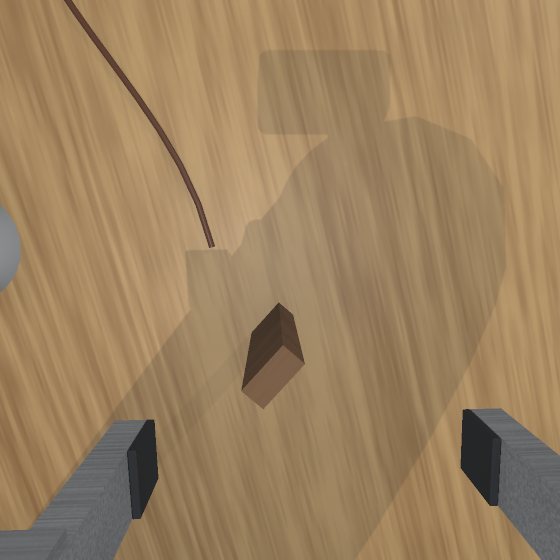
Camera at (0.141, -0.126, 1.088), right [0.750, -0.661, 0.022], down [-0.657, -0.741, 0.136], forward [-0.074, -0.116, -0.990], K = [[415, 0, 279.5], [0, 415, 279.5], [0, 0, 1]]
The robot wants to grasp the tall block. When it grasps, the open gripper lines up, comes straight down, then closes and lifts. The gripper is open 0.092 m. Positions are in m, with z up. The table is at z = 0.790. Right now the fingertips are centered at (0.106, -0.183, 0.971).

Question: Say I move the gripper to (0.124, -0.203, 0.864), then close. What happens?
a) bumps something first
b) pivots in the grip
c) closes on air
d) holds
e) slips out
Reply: a
